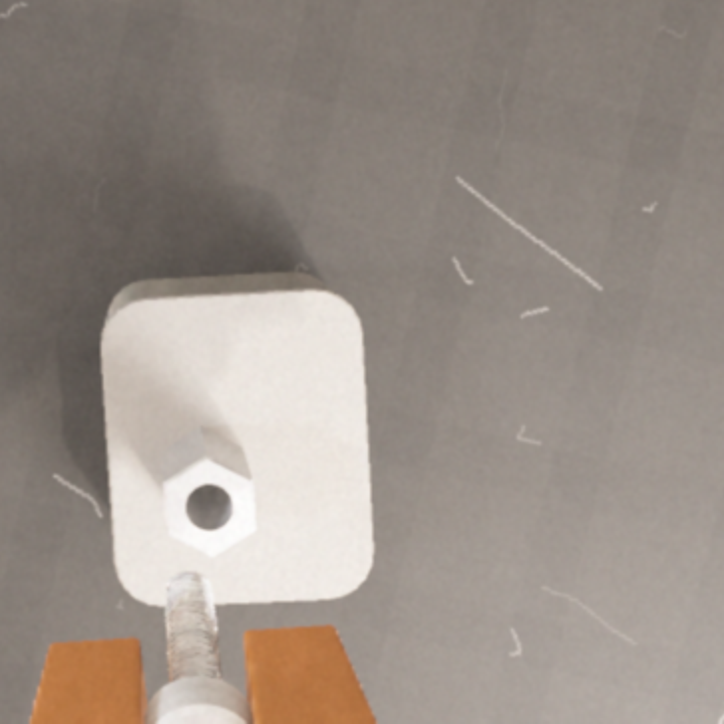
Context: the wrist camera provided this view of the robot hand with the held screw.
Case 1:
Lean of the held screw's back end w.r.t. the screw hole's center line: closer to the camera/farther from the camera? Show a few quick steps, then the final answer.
If it were straight, the held screw would be seen about 26° from end-on
It's seen about 38° from end-on
Its back end leans 38 - 26 = 12° farther from the camera, so its tip points closer to the camera
Answer: Farther
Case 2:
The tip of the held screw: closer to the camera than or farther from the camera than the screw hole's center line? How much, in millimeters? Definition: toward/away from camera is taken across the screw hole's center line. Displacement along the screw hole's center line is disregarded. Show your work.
Tip at (188, 589), screw hole at (209, 507)
Gap along the axis ≈ 8.1 mm
Pushed straight in, it lands at (186, 561)
Its miss has a component of 50.6 px farther from the camera
Scale that way ≈ 7.3 px/mm
Offset = 50.6 / 7.3 = 6.9 mm
Answer: 6.9 mm farther
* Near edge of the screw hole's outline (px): (206, 483)
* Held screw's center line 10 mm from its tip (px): (193, 647)
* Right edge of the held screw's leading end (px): (211, 587)
